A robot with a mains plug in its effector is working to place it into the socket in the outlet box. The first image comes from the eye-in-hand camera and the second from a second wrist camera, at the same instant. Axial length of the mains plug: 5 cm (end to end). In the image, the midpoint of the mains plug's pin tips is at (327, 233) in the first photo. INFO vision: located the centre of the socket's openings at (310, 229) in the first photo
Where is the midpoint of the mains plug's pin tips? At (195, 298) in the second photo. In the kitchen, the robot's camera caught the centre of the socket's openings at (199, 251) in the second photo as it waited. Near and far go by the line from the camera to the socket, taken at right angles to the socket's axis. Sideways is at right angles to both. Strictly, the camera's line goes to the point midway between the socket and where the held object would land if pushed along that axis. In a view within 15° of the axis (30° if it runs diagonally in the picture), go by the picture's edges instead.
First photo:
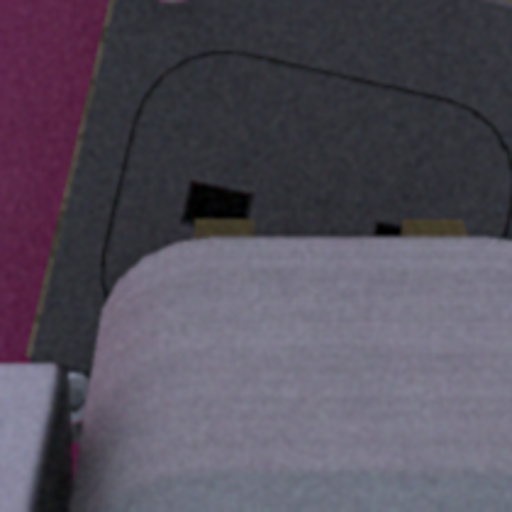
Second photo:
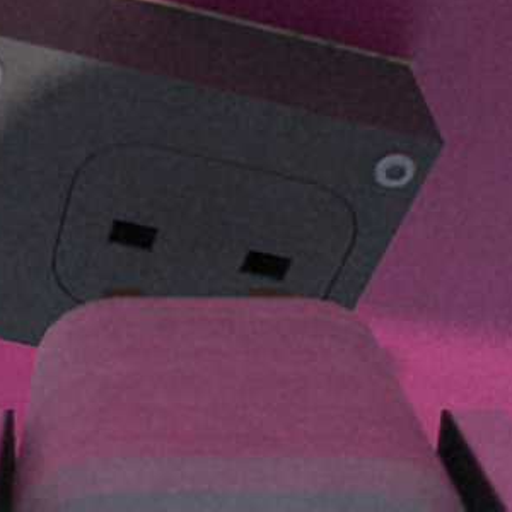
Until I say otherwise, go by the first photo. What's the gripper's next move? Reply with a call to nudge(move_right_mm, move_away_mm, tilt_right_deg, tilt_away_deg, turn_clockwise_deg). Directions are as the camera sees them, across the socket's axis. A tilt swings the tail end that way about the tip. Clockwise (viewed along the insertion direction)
nudge(-1.5, 1.5, 10, -12, 14)
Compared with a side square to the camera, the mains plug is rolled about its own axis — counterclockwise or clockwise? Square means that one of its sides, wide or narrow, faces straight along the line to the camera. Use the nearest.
clockwise
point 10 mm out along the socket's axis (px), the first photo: (323, 256)
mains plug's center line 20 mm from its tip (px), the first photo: (345, 351)
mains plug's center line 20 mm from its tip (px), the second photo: (208, 378)
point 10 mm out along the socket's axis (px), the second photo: (200, 296)
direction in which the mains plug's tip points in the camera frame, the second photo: [0.00, -0.30, 0.95]
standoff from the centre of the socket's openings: 8.5 mm
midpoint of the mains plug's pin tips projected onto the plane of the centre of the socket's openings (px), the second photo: (195, 260)
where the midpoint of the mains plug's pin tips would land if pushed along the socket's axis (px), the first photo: (316, 211)
